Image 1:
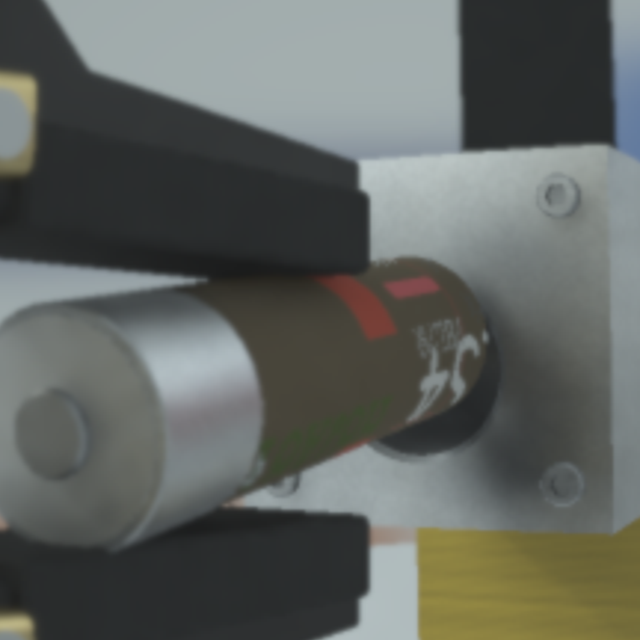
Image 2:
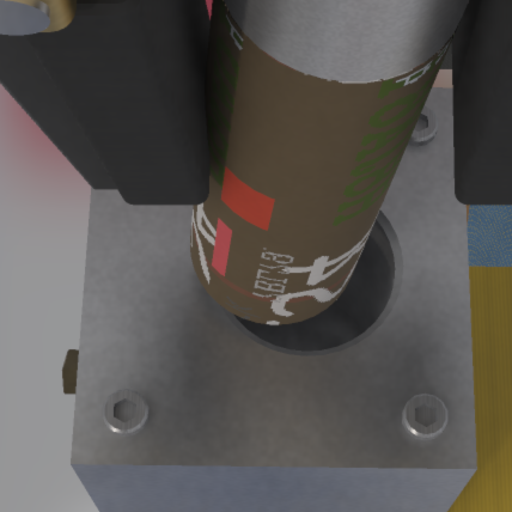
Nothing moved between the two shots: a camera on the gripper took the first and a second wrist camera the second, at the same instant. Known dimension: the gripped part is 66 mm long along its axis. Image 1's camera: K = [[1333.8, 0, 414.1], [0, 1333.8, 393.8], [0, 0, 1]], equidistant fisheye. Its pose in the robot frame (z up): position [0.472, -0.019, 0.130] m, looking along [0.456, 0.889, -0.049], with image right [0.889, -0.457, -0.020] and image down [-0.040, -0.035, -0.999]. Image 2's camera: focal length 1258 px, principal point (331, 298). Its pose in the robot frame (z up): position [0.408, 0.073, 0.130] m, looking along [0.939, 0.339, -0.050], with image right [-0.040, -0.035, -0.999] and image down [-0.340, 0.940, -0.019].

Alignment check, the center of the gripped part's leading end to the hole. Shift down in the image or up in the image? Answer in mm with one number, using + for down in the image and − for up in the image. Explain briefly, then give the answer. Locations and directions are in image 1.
Tip at (411, 337), hole at (415, 370)
Gap along the axis ≈ 2.9 mm
Pushed straight in, it lands at (421, 336)
Its miss has a component of 32.9 px up in the image
Scale that way ≈ 8.71 px/mm
Offset = 32.9 / 8.71 = 3.8 mm
Answer: +3.8
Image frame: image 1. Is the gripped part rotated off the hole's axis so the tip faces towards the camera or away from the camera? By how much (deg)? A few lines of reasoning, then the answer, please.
If it were straight, the gripped part would be seen about 22° from end-on
It's seen about 23° from end-on
Its back end leans 23 - 22 = 1° away from the camera, so its tip points towards the camera
Answer: towards, 1°
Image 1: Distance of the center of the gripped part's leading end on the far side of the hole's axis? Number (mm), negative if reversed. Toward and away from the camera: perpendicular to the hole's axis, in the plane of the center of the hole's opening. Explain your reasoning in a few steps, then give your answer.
Image 1: tip at (411, 337), hole at (415, 370)
Image 2: tip at (273, 247), hole at (307, 264)
Let g be the gap along the axis, d the offset away from image 1's camera, and s the offset downward in image 1
s ≈ -3.8 mm
In image 1 it looks 0.1 mm out along the axis: 0.38 g + 0.93 d + 0.03 s = 0.1
In image 2 it looks 1.5 mm out along the axis: 0.38 g - 0.92 d + 0.12 s = 1.5
Solving: g = 2.9 mm, d = -0.9 mm
Answer: -0.9
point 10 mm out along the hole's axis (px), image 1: (381, 373)
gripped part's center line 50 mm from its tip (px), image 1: (171, 401)
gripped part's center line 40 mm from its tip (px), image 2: (321, 56)
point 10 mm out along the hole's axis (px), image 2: (310, 227)
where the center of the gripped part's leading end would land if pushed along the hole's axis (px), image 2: (273, 257)
